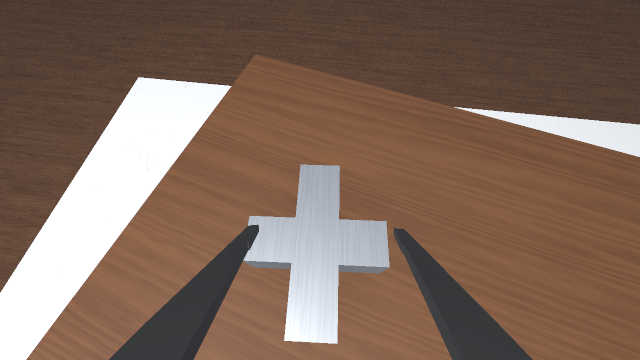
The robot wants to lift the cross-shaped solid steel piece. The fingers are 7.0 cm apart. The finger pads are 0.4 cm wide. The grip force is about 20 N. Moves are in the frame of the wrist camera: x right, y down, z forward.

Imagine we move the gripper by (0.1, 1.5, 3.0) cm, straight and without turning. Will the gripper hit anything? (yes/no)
yes

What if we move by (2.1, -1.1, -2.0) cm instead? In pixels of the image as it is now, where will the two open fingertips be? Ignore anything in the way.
(294, 211) and (454, 214)

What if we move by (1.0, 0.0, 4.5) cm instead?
(288, 215) and (389, 218)
